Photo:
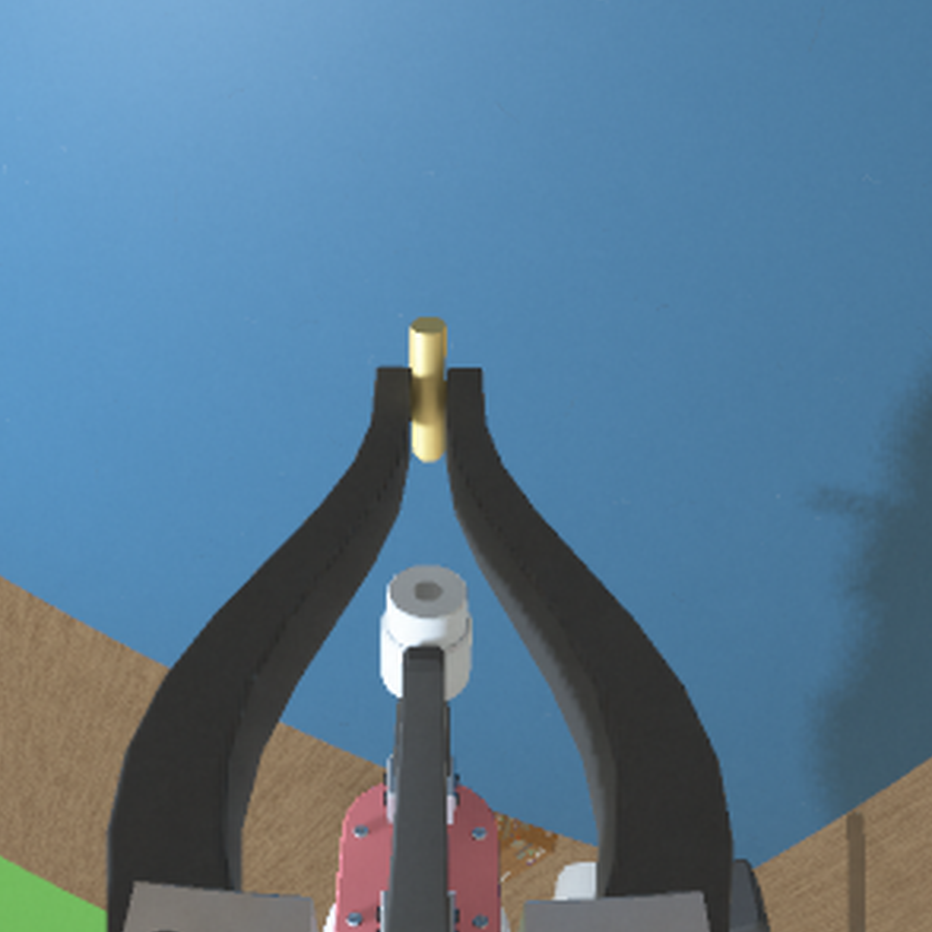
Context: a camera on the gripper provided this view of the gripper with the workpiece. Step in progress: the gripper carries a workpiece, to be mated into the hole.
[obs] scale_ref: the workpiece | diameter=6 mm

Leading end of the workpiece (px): (429, 457)
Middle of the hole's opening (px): (427, 591)
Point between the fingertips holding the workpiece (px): (429, 384)
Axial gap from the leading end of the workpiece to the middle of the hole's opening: 52.3 mm
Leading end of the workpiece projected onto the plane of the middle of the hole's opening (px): (425, 648)
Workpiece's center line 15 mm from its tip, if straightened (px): (430, 389)

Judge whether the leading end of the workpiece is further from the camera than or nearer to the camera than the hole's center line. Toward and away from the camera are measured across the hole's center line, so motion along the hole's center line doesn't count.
Nearer

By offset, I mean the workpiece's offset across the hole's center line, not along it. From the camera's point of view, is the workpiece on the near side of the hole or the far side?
The near side.
